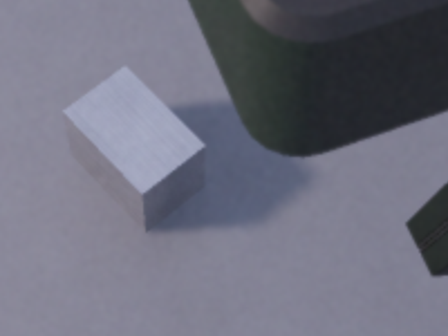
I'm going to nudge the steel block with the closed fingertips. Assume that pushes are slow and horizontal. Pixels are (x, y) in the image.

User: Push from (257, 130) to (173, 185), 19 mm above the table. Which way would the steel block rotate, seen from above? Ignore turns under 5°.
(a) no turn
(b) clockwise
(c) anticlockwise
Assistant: b
